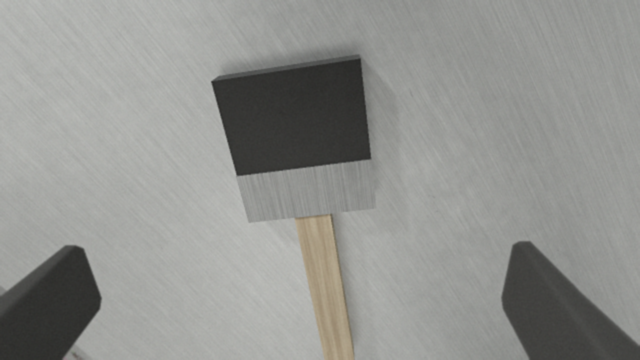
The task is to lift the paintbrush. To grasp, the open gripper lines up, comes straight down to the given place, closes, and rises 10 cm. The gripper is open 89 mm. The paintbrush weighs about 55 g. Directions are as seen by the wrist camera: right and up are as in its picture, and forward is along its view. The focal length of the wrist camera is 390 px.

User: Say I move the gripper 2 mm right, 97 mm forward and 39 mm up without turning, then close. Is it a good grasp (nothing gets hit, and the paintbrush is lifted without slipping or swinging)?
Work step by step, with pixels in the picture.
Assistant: Open fingertips: (217, 141) and (408, 137)
Their height above the table: 8 mm
Way in: clear.
The fingers overlap it by 5 mm from their tips.
Width at the pads: 65 mm
Once gripped, the pads press on it head-on.
Weight: about 55 g
Center of mass: (311, 203), 34 mm horizontally from the middle of where it's gripped
The pads can hold that.
Answer: Yes.

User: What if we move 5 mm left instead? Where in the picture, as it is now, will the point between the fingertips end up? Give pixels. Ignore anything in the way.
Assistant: (271, 273)

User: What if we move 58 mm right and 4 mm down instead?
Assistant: (564, 291)
